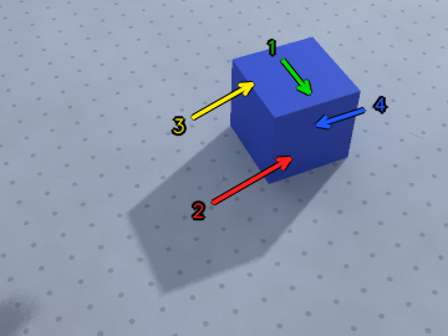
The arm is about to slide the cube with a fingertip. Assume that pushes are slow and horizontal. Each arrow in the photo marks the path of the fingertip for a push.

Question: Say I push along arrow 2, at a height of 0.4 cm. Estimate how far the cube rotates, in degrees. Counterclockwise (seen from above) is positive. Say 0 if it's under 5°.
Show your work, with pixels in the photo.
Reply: The push goes from (213, 202) to (289, 158).
In the photo, it goes mostly right.
The center of mass is at (291, 109). Projected to the push's height, it's at (288, 136).
The push's line passes below the center of mass.
Pushing right, below the center of mass, turns it counterclockwise.
Answer: 30
